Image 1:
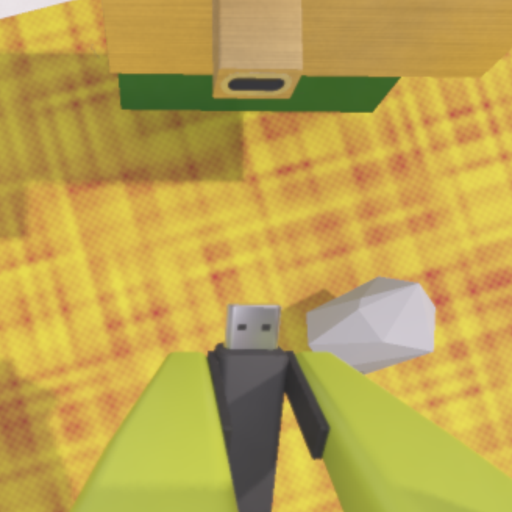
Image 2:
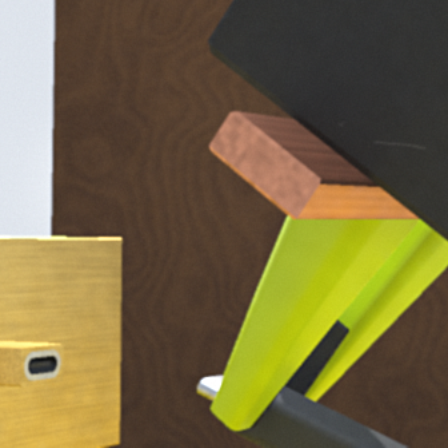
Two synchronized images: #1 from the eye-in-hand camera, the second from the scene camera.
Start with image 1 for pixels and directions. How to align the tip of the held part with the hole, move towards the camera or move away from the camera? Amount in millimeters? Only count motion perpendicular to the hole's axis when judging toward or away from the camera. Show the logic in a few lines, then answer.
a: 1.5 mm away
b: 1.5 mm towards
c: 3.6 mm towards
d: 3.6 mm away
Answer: Image 1: leading end at (254, 304), hole at (256, 84)
Image 2: leading end at (209, 383), hole at (42, 364)
Let g be the gap along the axis, d the offset away from image 1's camera, and s the offset to the right in image 1
s ≈ -0.8 mm
In image 1 it looks 28.3 mm out along the axis: 0.82 g + 0.57 d = 28.3
In image 2 it looks 1.7 mm across the axis (down is positive): 0.94 d - 0.34 s = 1.7
Solving: g = 33.5 mm, d = 1.5 mm
=> b

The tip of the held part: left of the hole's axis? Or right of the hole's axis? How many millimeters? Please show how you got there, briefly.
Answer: Leading end at (254, 304), hole at (256, 84)
Gap along the axis ≈ 33.4 mm
Pushed straight in, it lands at (251, 91)
Its miss has a component of 5.3 px left
Scale that way ≈ 6.71 px/mm
Offset = 5.3 / 6.71 = 0.8 mm
=> 0.8 mm left

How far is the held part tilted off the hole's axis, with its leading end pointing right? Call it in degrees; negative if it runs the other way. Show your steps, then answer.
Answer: Leading end at (254, 304)
30 mm back along its center line: (239, 478)
If it were straight, that would be at (257, 506)
The difference has a component of 18.5 px left
At about 6.41 px/mm, that's 18.5 / 6.41 = 2.9 mm
Its rear end leans asin(2.9 / 30) = 6° that way, so its leading end points right
=> +6

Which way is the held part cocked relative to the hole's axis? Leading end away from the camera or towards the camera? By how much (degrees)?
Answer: 21 degrees towards

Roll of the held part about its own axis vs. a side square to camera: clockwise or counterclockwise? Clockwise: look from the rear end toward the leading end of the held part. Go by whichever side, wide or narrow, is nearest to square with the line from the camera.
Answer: Clockwise

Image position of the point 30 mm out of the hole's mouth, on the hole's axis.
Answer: (259, 278)

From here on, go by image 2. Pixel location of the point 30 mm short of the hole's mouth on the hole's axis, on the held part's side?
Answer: (192, 372)

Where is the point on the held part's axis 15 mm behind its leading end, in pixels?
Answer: (286, 422)

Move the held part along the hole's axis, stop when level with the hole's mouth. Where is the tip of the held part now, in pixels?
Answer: (41, 374)

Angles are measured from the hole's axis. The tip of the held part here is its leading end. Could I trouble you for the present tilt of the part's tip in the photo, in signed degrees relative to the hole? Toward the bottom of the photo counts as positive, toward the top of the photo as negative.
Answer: -21°

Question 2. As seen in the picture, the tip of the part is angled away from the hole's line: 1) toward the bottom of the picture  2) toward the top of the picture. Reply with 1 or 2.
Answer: 2
